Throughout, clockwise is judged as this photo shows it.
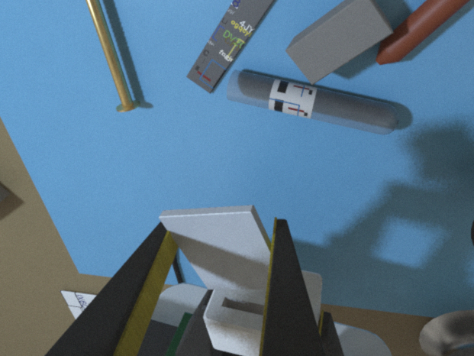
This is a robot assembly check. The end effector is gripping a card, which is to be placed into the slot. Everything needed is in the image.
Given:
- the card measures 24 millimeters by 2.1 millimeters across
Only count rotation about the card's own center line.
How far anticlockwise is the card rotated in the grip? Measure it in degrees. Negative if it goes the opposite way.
-7
